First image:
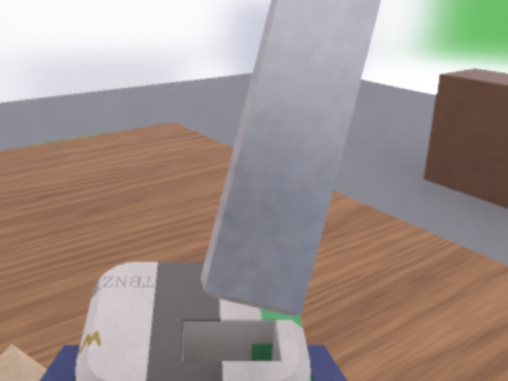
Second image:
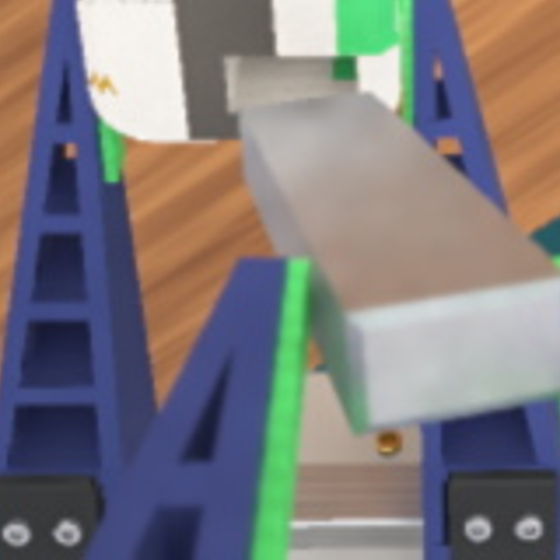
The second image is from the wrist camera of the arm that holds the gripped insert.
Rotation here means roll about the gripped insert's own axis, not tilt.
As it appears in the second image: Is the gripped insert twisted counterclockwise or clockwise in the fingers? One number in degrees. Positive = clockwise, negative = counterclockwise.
-4
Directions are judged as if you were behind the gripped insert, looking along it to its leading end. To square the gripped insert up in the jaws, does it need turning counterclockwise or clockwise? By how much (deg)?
Clockwise, 4 degrees
